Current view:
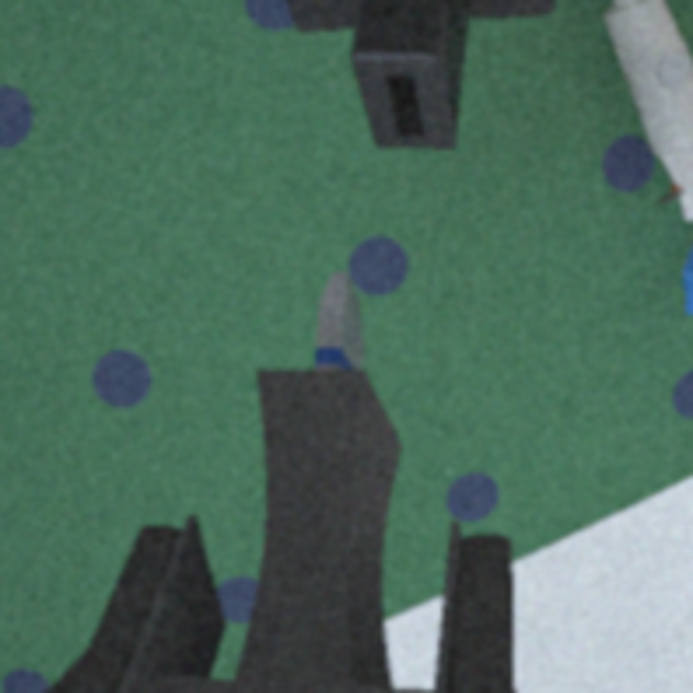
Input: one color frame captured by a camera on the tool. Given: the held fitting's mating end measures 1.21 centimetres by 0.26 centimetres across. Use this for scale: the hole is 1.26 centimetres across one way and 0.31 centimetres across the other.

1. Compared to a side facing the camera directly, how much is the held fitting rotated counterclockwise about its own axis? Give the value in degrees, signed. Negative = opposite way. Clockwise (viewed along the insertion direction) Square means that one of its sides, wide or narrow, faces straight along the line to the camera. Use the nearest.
+12
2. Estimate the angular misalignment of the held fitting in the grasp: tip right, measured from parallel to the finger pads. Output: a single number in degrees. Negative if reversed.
0
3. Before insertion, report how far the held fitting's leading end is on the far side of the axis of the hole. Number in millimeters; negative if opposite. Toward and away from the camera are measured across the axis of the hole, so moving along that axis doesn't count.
+6.9
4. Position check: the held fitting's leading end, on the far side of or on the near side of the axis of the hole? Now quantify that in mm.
far side, 6.9 mm
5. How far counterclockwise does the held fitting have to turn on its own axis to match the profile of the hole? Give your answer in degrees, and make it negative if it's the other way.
0
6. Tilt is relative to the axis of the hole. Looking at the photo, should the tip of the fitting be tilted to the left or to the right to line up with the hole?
To the right.
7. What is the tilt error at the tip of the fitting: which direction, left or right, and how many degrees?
Left, 2°
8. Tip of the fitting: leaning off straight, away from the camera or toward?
Away
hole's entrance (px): (405, 107)
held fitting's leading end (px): (346, 287)
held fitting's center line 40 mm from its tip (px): (324, 661)
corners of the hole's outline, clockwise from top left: (384, 75), (413, 76), (425, 136), (398, 136)
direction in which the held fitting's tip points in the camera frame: [0.00, -0.93, 0.36]
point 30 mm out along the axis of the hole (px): (376, 366)
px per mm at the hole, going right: 9.0
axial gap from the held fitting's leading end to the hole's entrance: 19.3 mm
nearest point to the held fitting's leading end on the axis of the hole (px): (386, 266)
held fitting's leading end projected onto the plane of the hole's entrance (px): (366, 134)
